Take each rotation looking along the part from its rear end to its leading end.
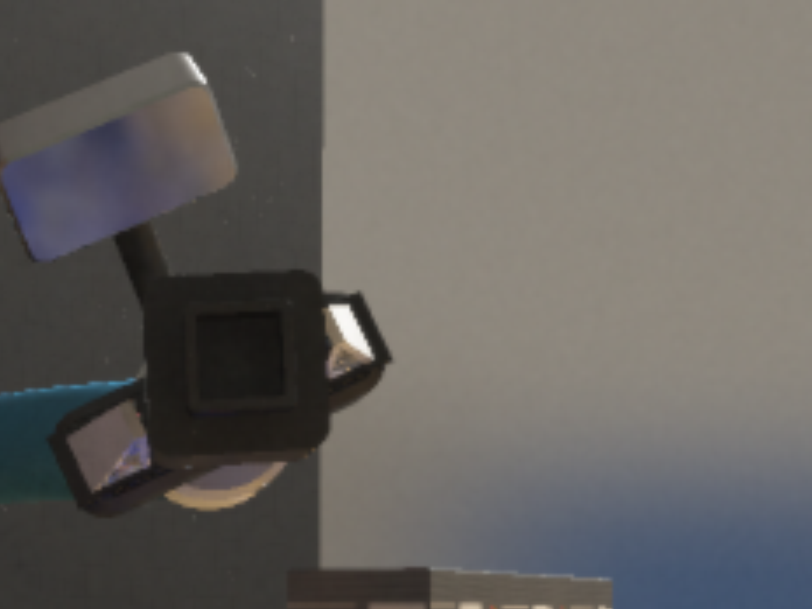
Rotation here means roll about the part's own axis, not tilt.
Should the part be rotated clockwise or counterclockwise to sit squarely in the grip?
Clockwise
